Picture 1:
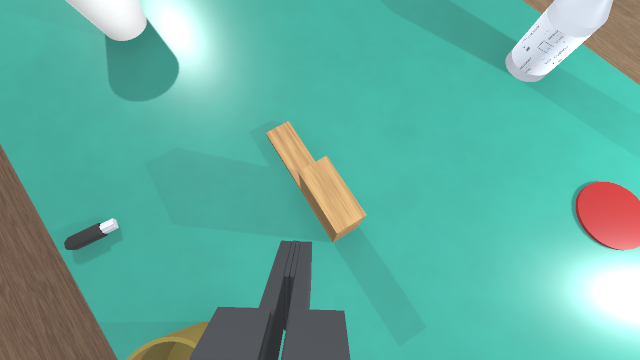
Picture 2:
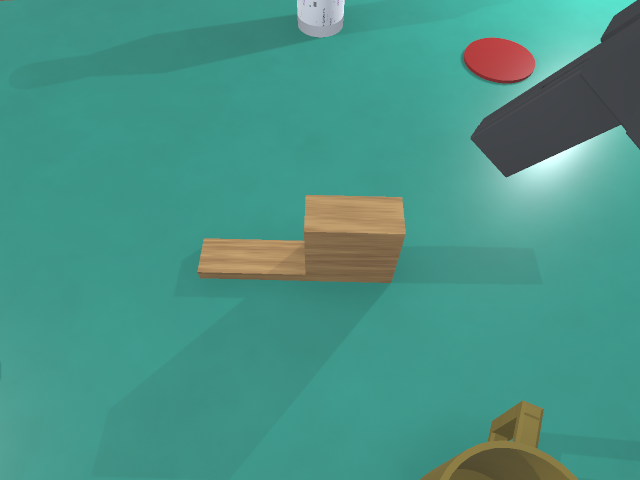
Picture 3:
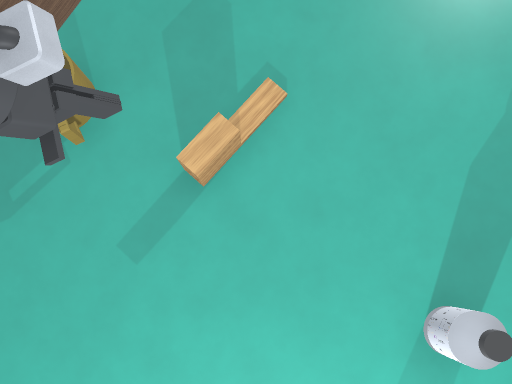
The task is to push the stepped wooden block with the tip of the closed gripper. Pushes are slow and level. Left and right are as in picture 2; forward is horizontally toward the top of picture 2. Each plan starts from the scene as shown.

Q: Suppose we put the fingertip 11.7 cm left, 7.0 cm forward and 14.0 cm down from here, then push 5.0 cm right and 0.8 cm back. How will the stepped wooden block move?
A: It slides along with almost no turn.

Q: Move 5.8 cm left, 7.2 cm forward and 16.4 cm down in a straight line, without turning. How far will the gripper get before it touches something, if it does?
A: About 14.4 cm

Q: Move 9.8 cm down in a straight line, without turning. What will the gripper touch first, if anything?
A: Nothing

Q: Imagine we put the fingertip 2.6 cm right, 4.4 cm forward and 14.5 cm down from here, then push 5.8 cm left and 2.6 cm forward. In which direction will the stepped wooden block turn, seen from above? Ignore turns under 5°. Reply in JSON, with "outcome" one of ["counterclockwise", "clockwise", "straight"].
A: {"outcome": "counterclockwise"}

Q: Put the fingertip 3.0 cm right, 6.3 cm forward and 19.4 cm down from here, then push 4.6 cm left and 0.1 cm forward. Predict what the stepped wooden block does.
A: It slides along with almost no turn.

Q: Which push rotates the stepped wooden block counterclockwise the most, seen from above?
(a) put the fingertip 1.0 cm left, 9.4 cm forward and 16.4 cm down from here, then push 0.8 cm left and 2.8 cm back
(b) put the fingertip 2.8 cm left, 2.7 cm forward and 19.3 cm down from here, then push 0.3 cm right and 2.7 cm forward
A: (b)

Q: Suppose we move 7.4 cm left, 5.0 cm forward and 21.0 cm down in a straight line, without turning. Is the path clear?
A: No

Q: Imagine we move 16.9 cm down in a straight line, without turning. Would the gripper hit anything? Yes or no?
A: No
